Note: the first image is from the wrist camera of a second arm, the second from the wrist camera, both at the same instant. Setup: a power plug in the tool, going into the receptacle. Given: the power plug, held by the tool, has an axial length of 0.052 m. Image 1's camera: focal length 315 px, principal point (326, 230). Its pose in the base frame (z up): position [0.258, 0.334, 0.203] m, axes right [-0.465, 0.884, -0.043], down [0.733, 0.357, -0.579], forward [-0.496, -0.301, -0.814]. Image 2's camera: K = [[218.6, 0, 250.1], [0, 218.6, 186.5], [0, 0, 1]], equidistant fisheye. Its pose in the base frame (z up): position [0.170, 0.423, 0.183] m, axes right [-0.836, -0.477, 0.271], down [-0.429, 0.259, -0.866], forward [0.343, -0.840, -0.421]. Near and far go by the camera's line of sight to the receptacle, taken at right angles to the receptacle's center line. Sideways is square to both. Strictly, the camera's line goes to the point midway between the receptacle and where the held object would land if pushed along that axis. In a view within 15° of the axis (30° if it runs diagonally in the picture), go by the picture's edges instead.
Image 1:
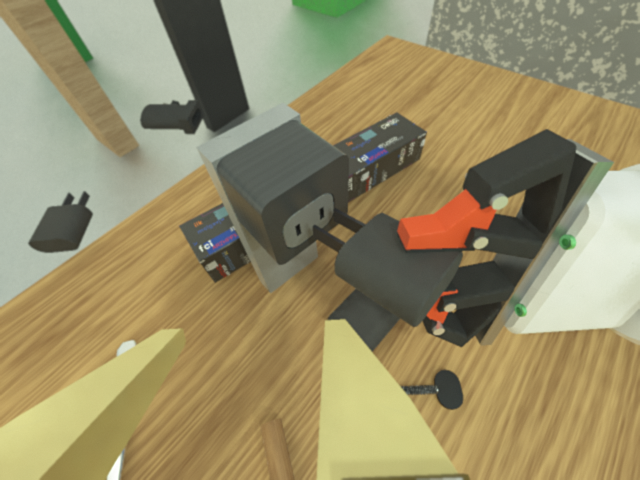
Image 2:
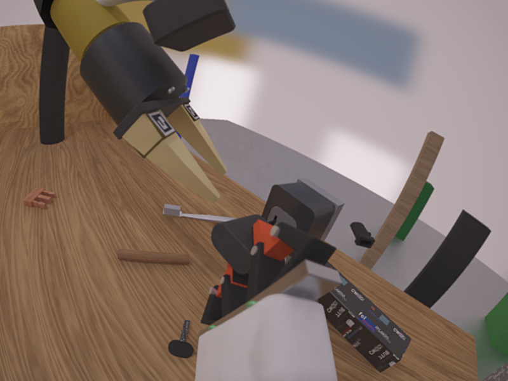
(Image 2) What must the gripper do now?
Swing the power plug's tail end 10° away from the camera, pivoting on its tip. Roll it 7° counterclockwise, as seen from its tail end. Move the power plug 3.0 mm up in the image and 2.5 mm away from the camera. Then push it straight in.
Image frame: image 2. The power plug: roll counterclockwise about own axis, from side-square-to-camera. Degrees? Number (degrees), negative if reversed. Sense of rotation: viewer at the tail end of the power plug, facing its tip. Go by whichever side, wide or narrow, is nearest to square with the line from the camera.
29
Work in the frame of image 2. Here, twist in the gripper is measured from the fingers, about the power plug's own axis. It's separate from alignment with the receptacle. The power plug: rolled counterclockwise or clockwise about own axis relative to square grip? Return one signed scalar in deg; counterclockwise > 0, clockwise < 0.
10
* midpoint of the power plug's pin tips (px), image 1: (323, 222)
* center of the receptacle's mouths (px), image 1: (310, 221)
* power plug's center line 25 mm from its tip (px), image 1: (373, 250)
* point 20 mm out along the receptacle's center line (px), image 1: (343, 251)
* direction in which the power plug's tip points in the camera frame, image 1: [-0.75, -0.44, 0.50]
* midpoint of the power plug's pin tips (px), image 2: (280, 228)
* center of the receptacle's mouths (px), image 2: (280, 224)
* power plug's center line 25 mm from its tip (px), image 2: (260, 237)
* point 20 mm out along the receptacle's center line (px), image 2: (261, 230)
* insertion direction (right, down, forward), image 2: [0.74, -0.09, 0.66]
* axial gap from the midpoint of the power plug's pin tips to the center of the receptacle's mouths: 4.2 mm
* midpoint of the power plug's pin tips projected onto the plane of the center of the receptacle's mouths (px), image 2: (284, 227)
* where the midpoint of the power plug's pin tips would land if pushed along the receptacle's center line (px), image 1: (317, 216)
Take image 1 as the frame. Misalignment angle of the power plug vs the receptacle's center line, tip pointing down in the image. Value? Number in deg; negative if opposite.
10
